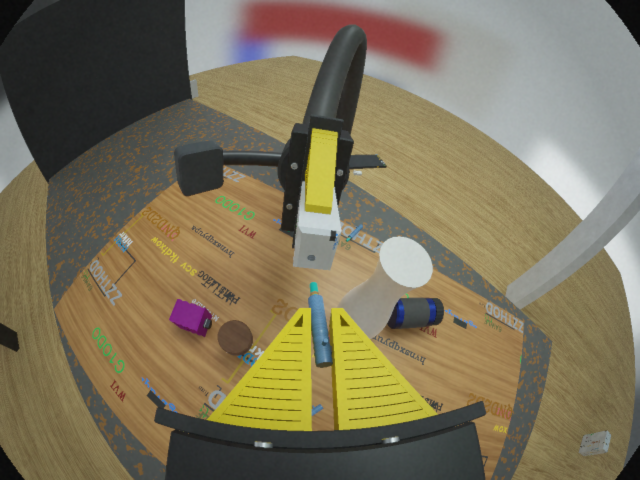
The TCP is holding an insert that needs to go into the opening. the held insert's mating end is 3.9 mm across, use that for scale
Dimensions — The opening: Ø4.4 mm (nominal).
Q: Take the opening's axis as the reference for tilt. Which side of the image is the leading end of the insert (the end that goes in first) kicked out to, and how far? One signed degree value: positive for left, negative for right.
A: 5.5°
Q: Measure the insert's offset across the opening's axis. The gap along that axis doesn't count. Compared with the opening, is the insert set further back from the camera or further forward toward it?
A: Further back
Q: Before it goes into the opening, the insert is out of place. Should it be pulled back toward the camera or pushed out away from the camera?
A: Pulled back
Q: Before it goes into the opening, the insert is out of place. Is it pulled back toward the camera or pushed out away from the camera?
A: Pushed out
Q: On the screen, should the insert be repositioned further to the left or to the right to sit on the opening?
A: It should be repositioned further to the left.
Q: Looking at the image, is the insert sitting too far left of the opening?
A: No
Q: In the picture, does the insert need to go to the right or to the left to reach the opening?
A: It needs to go to the left.
